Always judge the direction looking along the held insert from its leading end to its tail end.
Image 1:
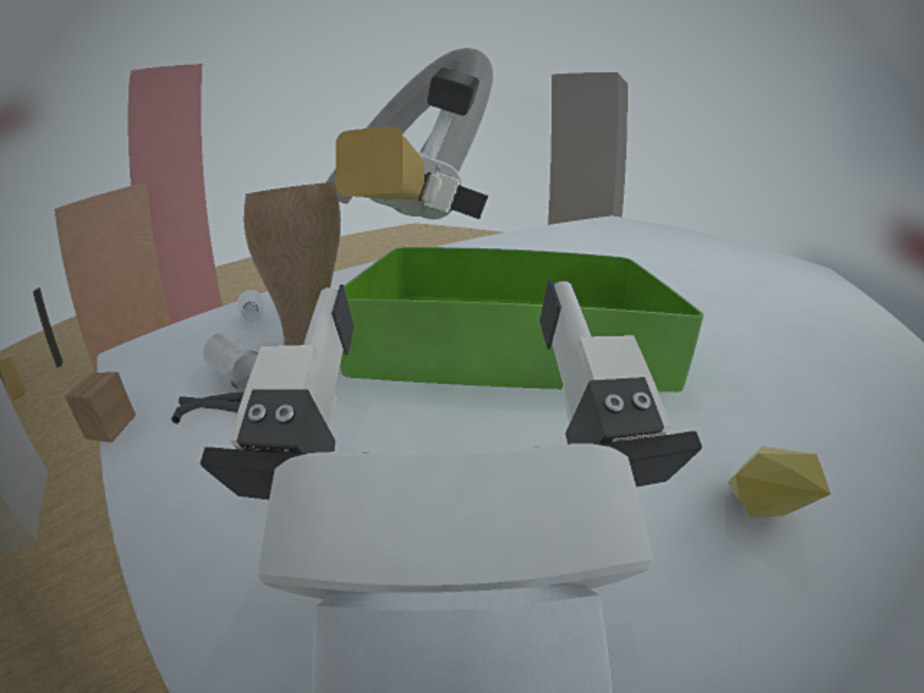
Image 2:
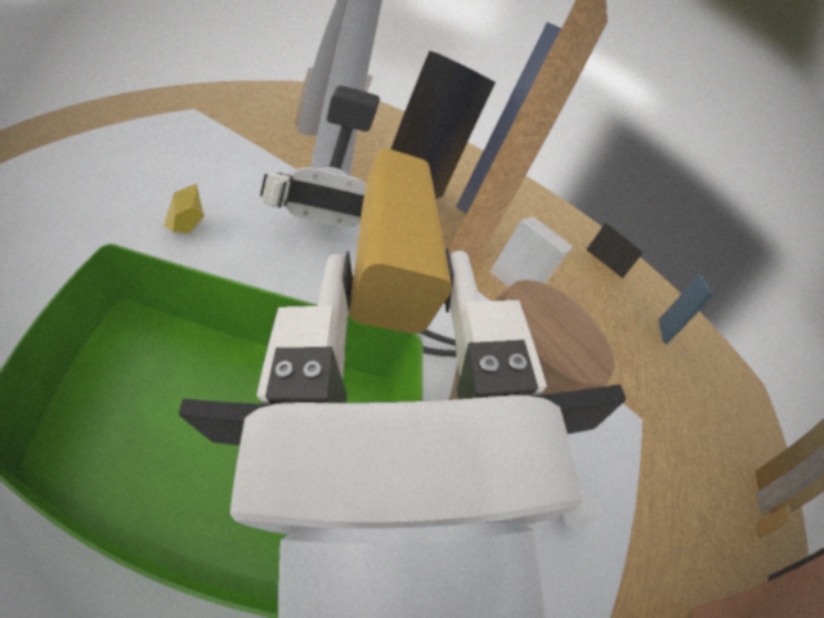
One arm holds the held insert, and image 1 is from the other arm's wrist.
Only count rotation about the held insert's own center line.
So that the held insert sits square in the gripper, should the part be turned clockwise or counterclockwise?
Clockwise

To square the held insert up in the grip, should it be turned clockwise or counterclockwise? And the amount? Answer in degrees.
20° clockwise

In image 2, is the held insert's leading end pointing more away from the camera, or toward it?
Away
